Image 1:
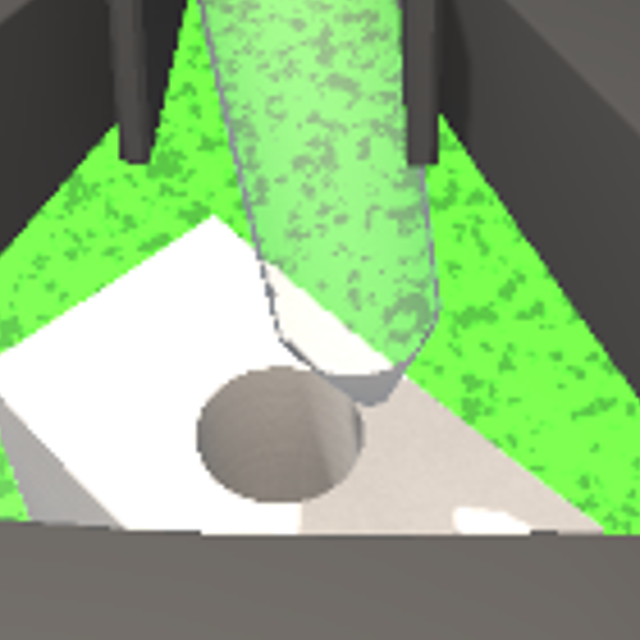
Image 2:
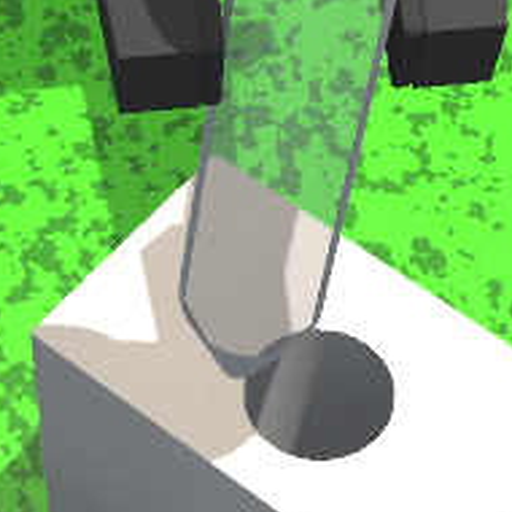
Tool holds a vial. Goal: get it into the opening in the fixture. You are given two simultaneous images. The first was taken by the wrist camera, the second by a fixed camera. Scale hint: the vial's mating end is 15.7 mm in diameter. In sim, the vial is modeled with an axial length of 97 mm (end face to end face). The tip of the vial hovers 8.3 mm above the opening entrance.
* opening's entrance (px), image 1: (279, 433)
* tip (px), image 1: (371, 390)
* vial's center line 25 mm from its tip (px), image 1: (342, 235)
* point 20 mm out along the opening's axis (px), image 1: (270, 328)
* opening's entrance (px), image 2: (319, 393)
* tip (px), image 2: (237, 363)
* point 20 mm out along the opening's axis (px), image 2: (323, 292)
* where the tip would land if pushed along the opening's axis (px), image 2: (237, 404)
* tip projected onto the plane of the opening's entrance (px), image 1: (371, 431)
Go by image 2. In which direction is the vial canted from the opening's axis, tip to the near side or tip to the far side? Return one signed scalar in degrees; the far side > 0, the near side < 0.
1
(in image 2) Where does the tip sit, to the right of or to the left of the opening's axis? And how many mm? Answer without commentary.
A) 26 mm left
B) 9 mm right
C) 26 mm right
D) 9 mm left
D
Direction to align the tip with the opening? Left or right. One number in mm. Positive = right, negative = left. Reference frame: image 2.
9
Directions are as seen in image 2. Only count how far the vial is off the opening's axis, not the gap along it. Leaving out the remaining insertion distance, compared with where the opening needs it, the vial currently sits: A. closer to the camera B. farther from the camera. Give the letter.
A
